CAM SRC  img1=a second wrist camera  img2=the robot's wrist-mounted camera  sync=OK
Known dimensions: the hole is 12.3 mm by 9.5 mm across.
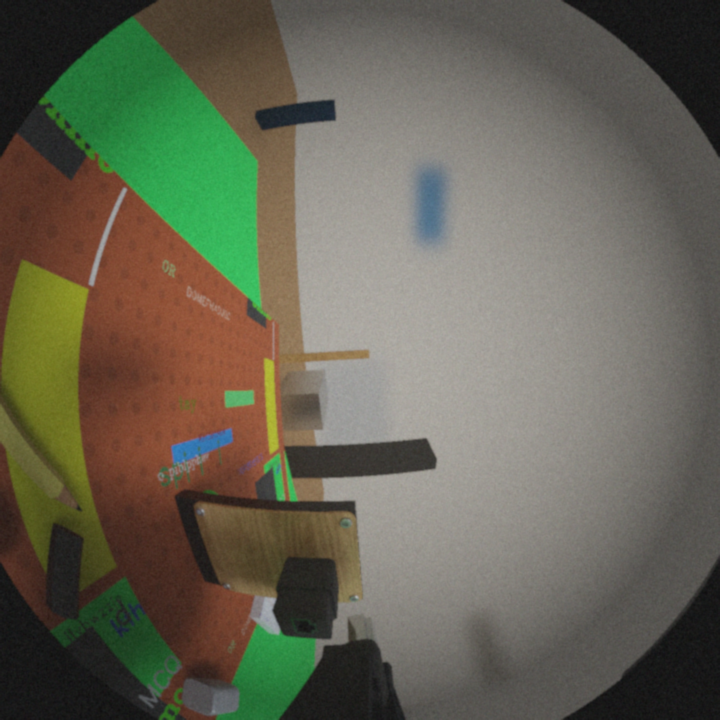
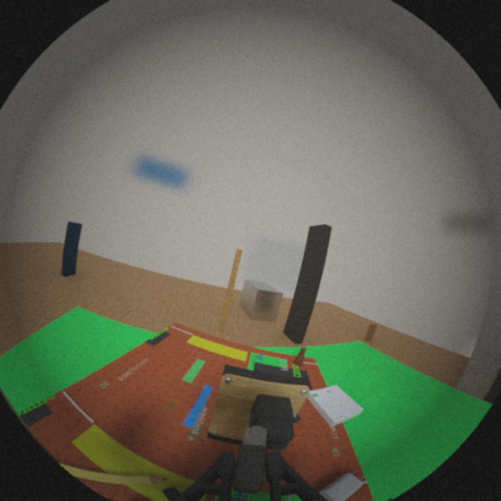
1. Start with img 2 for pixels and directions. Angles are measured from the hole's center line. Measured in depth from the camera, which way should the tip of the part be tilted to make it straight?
Toward the camera

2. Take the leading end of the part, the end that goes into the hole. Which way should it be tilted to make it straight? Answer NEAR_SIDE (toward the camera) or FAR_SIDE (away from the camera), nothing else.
NEAR_SIDE

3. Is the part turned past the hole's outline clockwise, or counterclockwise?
counterclockwise

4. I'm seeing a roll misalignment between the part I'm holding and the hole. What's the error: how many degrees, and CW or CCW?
13° CCW

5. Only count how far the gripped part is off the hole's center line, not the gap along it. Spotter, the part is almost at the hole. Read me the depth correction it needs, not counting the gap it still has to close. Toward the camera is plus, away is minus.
-31.6 mm

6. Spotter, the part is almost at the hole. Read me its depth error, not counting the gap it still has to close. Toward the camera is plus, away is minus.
+31.6 mm

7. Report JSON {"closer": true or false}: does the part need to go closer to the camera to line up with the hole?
{"closer": false}

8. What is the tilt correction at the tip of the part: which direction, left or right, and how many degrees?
Left, 4°

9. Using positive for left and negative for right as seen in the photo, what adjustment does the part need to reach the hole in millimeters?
-9.6 mm
